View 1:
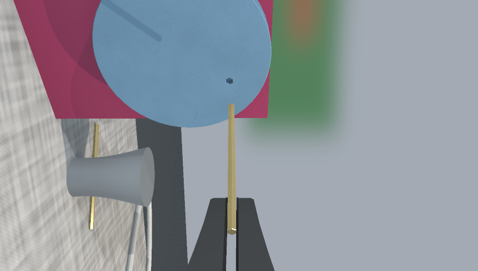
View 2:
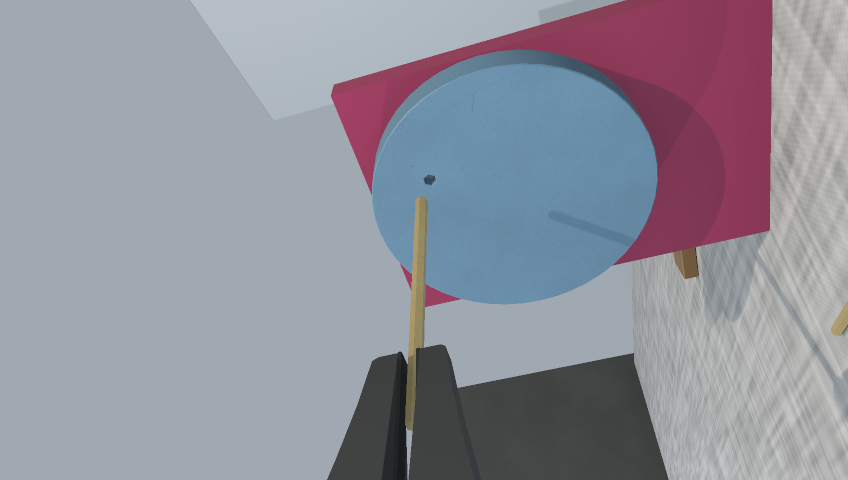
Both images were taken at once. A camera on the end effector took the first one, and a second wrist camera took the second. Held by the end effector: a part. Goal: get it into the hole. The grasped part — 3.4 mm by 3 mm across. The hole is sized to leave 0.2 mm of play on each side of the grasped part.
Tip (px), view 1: (231,106)
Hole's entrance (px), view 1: (229,81)
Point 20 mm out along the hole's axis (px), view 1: (228,101)
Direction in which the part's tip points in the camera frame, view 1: [-0.02, -0.60, 0.80]
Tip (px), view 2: (421,200)
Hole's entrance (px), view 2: (430,180)
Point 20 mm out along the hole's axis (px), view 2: (430,217)
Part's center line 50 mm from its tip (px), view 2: (417,323)
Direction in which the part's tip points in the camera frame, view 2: [0.02, -0.60, 0.80]
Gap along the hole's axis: 1.73 cm
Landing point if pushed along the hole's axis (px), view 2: (421,169)
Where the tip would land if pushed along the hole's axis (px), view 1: (231,88)

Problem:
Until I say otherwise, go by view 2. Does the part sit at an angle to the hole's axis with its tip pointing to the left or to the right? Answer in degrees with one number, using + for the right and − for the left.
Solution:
1

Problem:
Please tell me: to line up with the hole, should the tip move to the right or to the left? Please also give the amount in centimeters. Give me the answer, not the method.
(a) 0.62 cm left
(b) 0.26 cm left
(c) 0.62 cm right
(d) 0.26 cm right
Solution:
d

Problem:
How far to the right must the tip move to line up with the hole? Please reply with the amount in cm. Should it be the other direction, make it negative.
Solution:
0.26

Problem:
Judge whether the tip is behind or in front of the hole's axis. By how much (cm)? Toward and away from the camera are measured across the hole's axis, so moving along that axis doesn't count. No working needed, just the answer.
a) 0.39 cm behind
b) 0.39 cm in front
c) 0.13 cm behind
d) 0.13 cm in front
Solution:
b

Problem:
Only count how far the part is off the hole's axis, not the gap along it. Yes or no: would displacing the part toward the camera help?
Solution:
No

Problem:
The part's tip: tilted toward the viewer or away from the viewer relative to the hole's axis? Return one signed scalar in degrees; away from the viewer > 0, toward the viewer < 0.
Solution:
0
